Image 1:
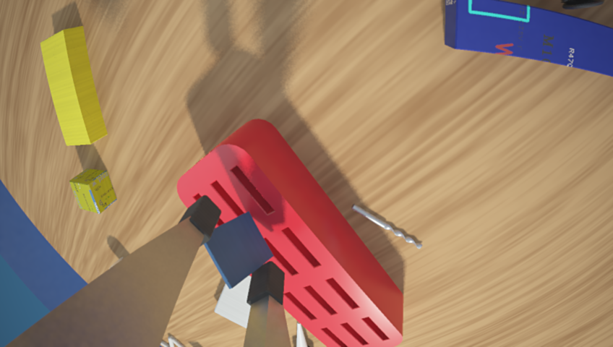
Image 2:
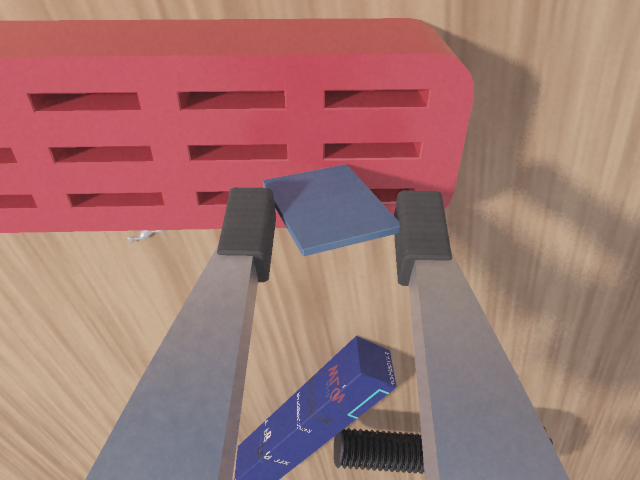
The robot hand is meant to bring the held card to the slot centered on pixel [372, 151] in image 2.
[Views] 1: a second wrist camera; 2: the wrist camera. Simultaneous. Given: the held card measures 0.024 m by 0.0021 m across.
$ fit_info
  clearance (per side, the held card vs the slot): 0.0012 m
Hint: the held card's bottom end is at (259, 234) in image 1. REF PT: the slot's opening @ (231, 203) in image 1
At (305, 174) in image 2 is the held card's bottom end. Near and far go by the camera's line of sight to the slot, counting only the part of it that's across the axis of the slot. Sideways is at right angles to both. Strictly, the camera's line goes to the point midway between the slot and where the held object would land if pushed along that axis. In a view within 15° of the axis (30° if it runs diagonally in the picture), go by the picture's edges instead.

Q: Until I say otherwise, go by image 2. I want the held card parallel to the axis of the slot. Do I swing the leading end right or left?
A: Right

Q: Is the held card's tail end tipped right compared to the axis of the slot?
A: Yes

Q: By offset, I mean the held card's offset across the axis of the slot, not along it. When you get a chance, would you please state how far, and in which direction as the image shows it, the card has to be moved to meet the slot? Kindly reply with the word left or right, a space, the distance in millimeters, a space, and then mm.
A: right 19.0 mm

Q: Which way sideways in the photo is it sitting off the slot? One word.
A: left

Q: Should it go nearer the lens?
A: Yes

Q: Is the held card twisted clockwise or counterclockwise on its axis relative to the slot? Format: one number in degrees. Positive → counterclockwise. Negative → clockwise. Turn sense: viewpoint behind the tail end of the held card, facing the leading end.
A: 0

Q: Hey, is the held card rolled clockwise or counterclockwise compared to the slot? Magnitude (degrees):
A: 0°

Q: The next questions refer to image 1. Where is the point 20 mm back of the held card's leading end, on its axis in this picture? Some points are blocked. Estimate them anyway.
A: (233, 250)

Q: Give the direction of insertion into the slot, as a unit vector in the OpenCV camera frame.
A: [0.21, -0.46, 0.86]

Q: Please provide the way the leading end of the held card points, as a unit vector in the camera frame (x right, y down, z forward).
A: [0.41, -0.19, 0.89]

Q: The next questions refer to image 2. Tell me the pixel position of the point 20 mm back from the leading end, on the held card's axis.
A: (333, 212)

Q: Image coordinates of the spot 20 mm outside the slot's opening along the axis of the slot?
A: (382, 190)

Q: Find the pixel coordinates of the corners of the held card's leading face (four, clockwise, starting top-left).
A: (262, 179), (346, 163), (345, 170), (263, 186)

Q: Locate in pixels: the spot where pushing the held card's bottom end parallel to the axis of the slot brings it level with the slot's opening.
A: (305, 167)

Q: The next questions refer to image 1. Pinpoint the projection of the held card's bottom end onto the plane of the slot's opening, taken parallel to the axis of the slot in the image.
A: (262, 229)

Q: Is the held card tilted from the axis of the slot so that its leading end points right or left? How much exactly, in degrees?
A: 18° right

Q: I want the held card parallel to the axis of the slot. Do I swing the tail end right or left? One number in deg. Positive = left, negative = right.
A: -18
